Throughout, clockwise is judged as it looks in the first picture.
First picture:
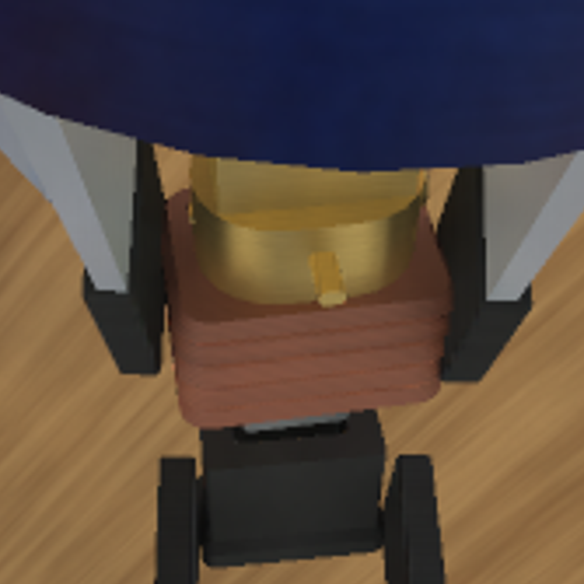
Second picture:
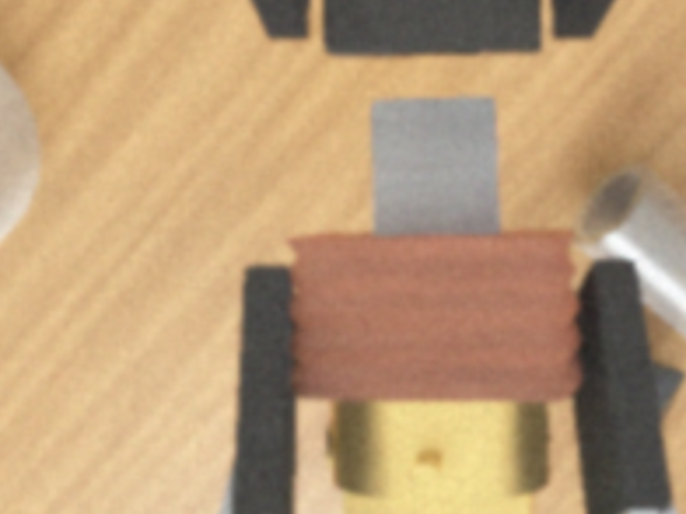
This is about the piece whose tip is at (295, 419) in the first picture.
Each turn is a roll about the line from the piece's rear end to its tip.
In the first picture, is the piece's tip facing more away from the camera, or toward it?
Away

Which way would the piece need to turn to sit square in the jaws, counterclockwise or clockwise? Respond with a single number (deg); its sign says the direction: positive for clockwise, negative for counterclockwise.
11

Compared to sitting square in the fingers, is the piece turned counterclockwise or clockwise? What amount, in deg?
Counterclockwise, 11 degrees
